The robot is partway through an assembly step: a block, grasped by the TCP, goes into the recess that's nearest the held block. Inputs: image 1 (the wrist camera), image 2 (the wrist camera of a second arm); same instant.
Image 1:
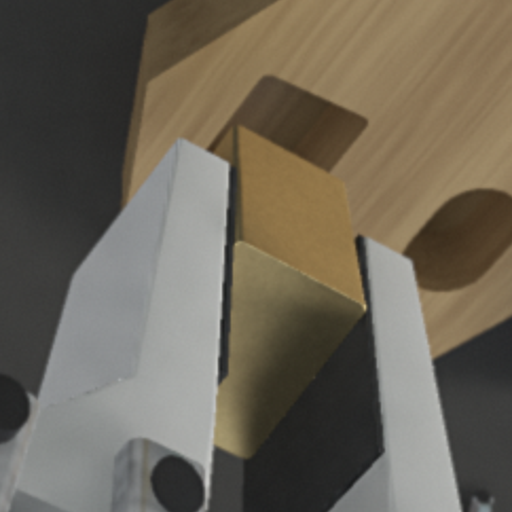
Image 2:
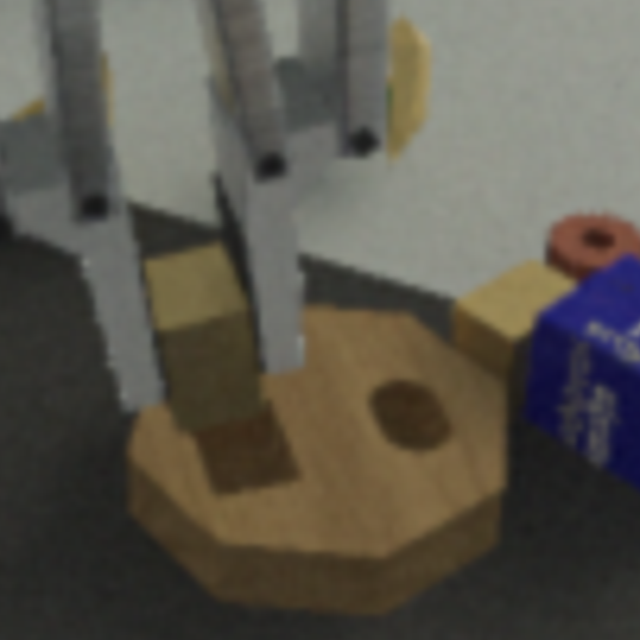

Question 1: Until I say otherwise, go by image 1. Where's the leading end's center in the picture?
(239, 224)
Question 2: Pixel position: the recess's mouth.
(270, 158)
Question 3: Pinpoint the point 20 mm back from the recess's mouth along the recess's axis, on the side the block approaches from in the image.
(284, 278)
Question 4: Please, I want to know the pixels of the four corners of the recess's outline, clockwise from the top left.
(265, 71), (372, 120), (275, 239), (170, 196)
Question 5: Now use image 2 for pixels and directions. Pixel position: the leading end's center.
(208, 387)
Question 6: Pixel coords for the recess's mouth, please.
(242, 445)
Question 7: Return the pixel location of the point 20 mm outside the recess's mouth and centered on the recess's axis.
(242, 359)
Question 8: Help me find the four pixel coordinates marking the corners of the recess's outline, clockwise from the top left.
(183, 411), (270, 396), (305, 480), (213, 498)
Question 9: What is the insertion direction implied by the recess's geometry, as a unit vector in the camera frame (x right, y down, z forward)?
[-0.02, 0.85, 0.53]
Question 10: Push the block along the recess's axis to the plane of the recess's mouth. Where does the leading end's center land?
(209, 450)
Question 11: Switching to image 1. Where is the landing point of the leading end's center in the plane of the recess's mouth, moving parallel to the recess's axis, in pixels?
(232, 140)
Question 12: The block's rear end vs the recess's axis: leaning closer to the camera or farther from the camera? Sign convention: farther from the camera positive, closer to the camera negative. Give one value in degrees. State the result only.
-9
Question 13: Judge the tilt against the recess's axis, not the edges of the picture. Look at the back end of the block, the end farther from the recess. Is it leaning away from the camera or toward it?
Toward it
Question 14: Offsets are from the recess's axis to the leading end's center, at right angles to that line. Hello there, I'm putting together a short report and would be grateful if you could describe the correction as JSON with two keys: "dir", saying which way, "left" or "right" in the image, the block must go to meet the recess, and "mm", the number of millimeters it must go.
{"dir": "right", "mm": 4.7}
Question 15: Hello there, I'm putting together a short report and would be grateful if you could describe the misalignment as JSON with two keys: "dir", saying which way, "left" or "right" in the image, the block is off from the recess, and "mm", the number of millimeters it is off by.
{"dir": "left", "mm": 4.7}
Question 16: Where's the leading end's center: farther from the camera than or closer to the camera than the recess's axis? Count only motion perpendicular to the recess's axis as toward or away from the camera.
Closer
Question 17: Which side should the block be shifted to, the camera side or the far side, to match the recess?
The far side, 3.9 mm.
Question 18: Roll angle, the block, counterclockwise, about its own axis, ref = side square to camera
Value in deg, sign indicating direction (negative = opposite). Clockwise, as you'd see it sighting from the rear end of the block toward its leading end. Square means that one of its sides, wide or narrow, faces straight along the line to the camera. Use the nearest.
-34
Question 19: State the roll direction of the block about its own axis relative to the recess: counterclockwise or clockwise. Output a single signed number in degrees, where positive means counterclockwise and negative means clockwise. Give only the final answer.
-1
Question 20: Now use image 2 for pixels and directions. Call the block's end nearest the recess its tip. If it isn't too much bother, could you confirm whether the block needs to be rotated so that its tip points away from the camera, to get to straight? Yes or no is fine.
Yes
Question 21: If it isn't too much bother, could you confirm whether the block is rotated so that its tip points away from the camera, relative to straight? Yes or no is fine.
No
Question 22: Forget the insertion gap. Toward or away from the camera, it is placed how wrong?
Too much toward the camera
